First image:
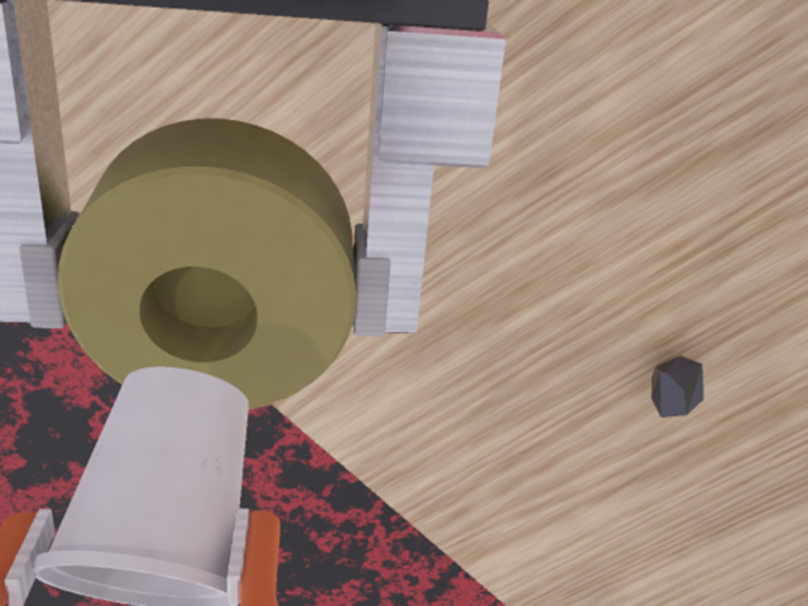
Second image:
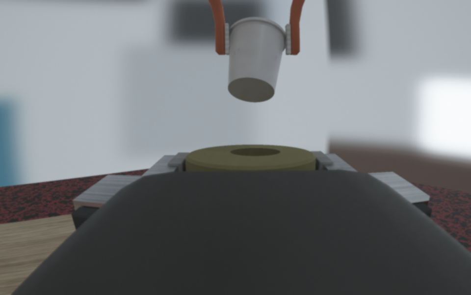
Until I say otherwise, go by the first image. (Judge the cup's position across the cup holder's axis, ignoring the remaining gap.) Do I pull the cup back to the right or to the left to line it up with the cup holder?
left
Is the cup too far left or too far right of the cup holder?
right
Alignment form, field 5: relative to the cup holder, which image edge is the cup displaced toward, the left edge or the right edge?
Right edge
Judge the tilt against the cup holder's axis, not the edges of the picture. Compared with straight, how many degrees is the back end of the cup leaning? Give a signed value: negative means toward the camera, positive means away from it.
+27.5°
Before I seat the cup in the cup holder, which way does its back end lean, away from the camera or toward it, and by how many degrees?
Away from the camera, by 27.5 degrees.
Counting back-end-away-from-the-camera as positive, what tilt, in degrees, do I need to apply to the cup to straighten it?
-27.5 degrees
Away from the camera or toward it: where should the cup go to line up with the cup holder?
Away from it
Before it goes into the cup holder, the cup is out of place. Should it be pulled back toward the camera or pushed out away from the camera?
Pushed out
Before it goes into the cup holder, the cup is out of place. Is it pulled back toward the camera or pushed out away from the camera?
Pulled back
